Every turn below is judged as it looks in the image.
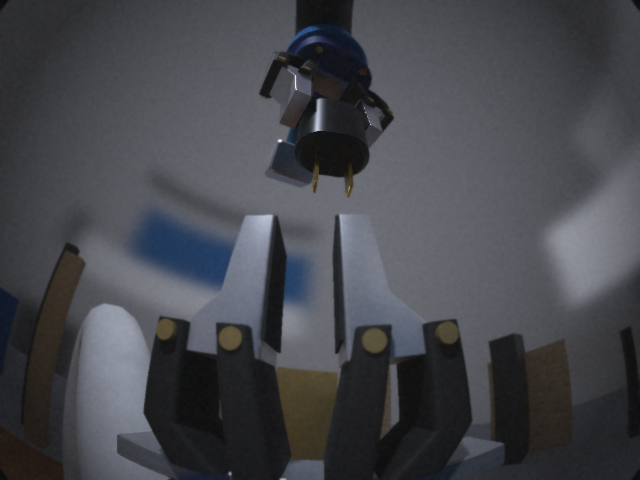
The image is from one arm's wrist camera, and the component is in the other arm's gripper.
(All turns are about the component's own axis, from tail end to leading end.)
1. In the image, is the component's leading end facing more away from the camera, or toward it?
Toward
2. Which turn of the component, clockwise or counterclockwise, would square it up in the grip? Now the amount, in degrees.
Clockwise, 19°
